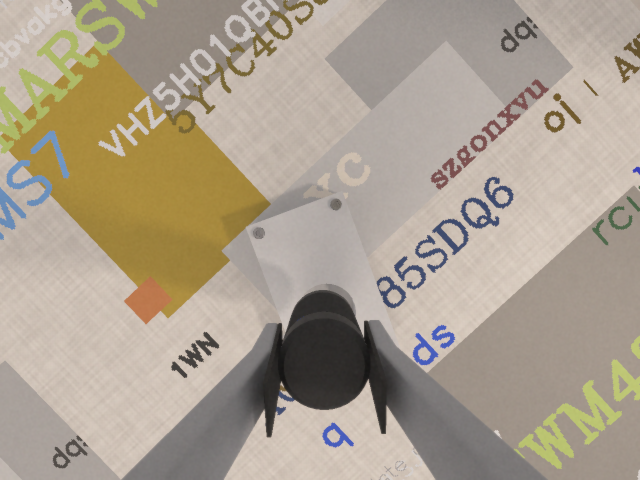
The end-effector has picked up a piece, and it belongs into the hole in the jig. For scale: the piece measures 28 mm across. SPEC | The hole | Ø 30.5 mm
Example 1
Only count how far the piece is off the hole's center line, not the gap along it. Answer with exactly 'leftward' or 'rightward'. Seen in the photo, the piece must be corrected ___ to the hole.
rightward

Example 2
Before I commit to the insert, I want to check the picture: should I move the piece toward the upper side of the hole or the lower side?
Move it toward the lower side in the picture.

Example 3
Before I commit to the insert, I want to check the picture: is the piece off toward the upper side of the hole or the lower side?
It's off toward the upper side in the picture.

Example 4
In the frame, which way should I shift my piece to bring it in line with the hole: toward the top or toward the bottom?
bottom
